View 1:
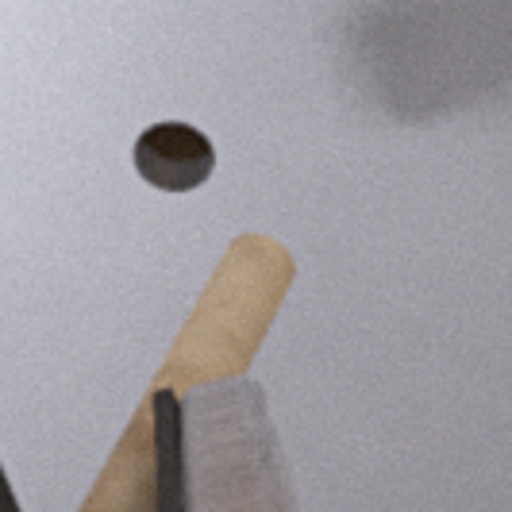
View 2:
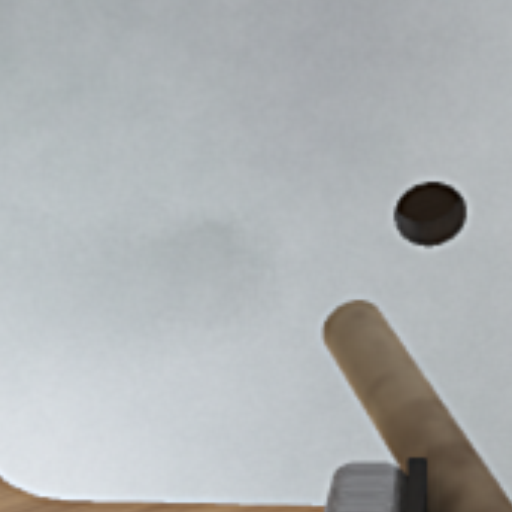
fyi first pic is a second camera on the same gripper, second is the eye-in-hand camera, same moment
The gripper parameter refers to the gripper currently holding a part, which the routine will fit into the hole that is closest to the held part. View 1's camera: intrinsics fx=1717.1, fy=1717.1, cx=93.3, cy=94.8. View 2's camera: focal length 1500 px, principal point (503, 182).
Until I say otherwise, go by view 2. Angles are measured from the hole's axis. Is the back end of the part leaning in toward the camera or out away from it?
away
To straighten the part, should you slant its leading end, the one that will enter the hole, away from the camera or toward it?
away
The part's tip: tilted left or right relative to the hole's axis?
Left
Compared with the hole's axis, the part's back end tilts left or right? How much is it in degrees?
Right, 15 degrees
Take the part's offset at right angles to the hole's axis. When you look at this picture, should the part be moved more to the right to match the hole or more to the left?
right
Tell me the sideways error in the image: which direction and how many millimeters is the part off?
Left, 11.1 mm
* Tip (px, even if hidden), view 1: (262, 259)
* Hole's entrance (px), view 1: (173, 157)
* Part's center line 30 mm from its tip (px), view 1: (145, 478)
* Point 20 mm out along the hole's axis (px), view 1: (152, 263)
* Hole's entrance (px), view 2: (430, 214)
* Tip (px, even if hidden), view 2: (351, 325)
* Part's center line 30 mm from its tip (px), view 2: (459, 492)
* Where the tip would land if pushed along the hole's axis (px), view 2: (338, 222)
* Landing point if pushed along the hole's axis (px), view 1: (274, 135)
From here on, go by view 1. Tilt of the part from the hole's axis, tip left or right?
Right
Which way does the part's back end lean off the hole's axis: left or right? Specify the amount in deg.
Left, 14 degrees
